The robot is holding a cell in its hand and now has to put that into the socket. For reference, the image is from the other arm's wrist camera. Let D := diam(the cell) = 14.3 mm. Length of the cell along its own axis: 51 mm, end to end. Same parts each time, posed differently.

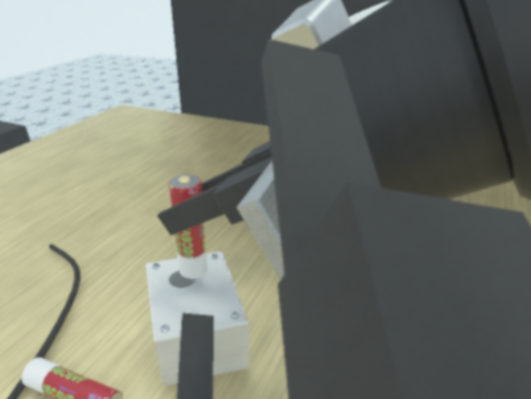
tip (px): x=193, y=269
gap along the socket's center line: 9.2 mm

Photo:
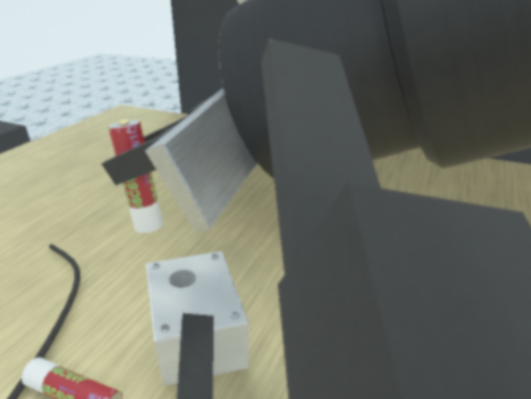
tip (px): x=149, y=226
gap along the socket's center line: 29.9 mm

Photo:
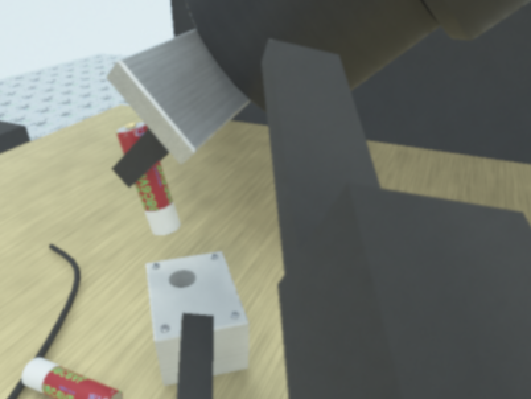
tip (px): x=166, y=228
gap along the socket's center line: 30.3 mm

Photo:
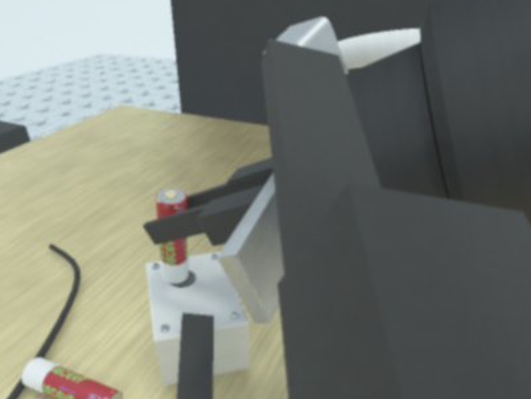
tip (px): x=175, y=274
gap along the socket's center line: 0.8 mm

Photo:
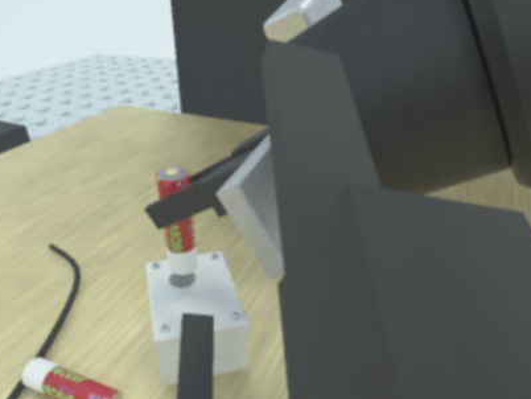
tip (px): x=183, y=266
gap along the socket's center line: 14.3 mm
